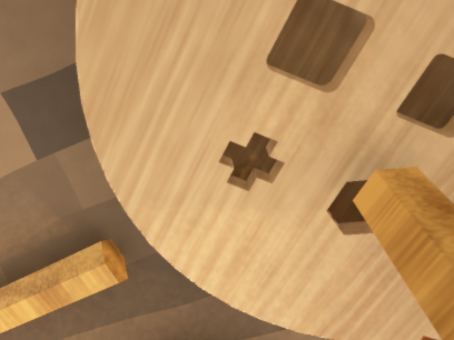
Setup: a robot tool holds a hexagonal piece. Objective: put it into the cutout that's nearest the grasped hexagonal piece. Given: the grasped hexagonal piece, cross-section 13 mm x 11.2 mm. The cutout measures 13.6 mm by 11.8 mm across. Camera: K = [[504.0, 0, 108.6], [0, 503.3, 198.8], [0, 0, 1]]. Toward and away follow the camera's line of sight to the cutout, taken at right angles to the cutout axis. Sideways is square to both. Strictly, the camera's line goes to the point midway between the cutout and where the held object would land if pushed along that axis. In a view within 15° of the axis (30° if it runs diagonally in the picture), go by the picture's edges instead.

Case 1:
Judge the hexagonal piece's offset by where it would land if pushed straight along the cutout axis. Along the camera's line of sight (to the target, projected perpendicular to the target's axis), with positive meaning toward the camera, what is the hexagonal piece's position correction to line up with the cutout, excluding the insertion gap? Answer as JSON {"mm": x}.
{"mm": -3}

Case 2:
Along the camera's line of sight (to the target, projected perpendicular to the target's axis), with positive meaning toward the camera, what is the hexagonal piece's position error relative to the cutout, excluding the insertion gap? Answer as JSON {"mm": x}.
{"mm": 3}

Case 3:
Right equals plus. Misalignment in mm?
5 mm

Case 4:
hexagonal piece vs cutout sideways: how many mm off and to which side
5 mm, right
